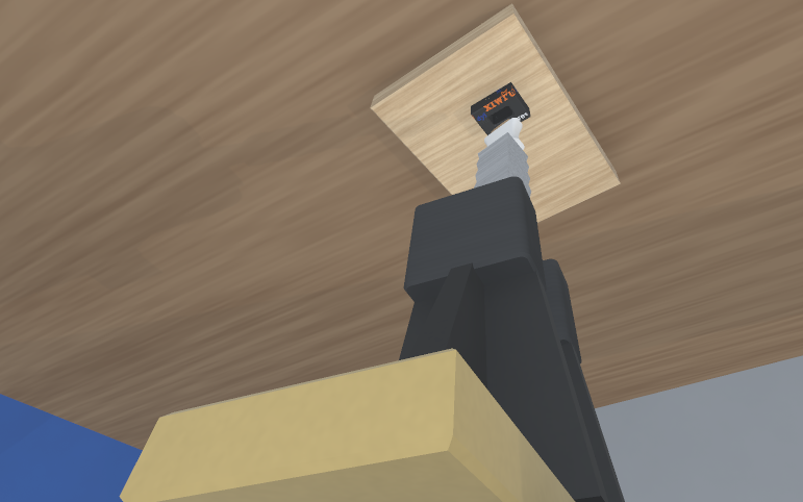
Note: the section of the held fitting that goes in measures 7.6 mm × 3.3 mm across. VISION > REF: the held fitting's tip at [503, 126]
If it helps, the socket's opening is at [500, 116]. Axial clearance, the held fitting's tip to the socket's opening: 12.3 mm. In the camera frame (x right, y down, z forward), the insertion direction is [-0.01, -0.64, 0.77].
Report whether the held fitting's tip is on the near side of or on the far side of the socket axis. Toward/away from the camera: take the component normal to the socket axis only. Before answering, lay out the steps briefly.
Tip at [503, 126], socket at [500, 116]
Gap along the axis ≈ 12.3 mm
Pushed straight in, it lands at [501, 106]
Its miss has a component of 9.2 px to the near side
Scale that way ≈ 2.51 px/mm
Offset = 9.2 / 2.51 = 3.7 mm
Answer: Near side
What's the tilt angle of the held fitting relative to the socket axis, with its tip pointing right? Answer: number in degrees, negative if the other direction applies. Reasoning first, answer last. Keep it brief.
Tip at [503, 126]
30 mm back along its center line: [502, 167]
If it were straight, that would be at [507, 184]
The difference has a component of 3.7 px left
At about 3.65 px/mm, that's 3.7 / 3.65 = 1.0 mm
Its tail end leans asin(1.0 / 30) = 2° that way, so its tip points right
Answer: 2
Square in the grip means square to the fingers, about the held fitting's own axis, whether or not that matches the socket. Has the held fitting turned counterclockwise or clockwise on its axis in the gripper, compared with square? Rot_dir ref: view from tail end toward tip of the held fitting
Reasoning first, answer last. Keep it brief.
Across its tip, its midline runs from [497, 130] to [509, 121]
Square in the fingers, that would run from [496, 128] to [510, 123]
So it's rolled about 18° counterclockwise
Answer: Counterclockwise
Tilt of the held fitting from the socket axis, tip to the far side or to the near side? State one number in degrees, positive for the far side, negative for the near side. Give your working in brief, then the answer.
Tip at [503, 126]
30 mm back along its center line: [502, 167]
If it were straight, that would be at [507, 184]
The difference has a component of 15.6 px to the near side
At about 2.86 px/mm, that's 15.6 / 2.86 = 5.5 mm
Its tail end leans asin(5.5 / 30) = 11° that way, so its tip points to the far side
Answer: 11
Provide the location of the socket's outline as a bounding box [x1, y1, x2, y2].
[487, 106, 514, 126]
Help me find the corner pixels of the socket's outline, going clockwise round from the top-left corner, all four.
[487, 117], [507, 106], [514, 114], [494, 126]
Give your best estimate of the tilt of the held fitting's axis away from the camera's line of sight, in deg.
22
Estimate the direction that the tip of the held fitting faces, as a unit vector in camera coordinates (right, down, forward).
[0.04, -0.50, 0.87]
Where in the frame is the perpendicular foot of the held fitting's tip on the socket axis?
[502, 135]
